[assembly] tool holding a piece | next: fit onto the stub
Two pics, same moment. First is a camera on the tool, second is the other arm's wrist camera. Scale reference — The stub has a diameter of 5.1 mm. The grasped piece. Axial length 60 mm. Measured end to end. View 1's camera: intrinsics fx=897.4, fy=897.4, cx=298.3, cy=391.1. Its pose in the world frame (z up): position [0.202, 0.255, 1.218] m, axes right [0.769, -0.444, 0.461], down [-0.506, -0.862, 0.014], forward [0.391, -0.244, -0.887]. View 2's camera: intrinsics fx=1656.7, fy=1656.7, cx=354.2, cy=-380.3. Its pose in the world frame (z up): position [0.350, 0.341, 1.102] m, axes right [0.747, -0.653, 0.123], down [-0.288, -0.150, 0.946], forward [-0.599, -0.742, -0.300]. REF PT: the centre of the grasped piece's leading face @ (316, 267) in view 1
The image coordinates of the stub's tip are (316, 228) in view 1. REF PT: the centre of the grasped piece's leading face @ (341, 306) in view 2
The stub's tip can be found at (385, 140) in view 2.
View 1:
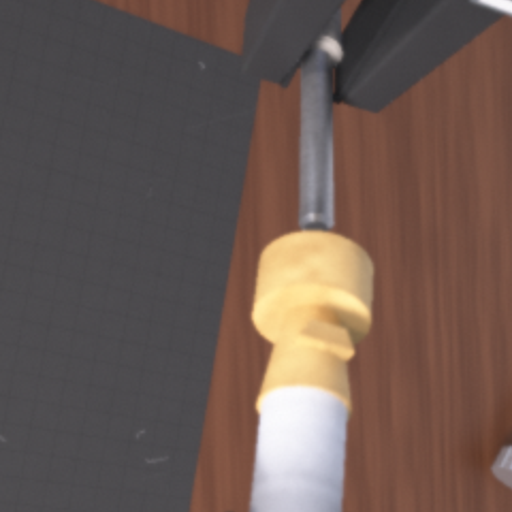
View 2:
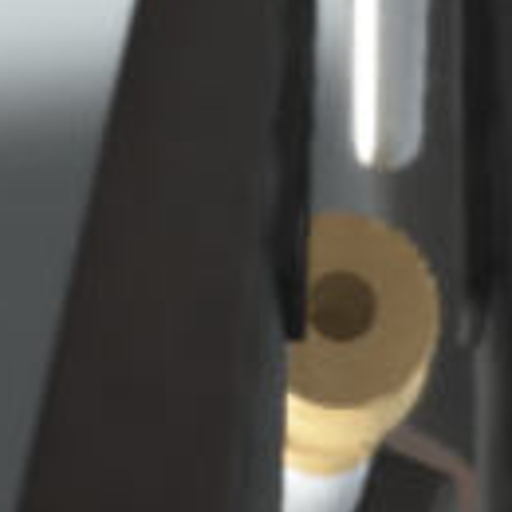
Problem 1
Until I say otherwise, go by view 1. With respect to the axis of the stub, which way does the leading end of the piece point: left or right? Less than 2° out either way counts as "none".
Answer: right

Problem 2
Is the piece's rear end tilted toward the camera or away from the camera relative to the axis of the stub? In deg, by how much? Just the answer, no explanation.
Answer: 5° toward

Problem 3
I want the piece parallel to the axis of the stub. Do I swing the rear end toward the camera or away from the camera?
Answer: away

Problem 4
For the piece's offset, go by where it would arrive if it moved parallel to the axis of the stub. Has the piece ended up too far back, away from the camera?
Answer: No

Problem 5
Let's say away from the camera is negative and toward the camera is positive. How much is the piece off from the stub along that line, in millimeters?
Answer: +8.5 mm

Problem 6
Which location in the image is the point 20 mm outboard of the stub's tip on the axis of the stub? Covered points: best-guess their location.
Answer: (315, 348)

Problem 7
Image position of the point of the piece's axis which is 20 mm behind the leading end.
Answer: (305, 397)

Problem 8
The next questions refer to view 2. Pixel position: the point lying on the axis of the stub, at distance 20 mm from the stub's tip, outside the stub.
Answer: (384, 240)

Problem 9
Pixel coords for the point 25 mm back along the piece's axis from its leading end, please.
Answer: (318, 419)

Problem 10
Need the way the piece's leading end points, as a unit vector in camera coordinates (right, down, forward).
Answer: [0.08, -0.69, -0.72]

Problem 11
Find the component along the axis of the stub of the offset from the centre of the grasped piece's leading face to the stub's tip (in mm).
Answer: 12.5

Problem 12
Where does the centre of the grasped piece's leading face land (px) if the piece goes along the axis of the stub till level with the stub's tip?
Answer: (338, 246)

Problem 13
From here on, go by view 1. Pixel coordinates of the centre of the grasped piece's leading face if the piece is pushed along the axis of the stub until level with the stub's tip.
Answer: (316, 191)

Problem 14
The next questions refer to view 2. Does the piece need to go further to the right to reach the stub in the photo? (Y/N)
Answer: Y

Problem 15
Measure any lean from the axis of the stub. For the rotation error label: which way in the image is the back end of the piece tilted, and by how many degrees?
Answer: Left, 5°

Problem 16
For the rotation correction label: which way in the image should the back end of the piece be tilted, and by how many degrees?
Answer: Right, 5°
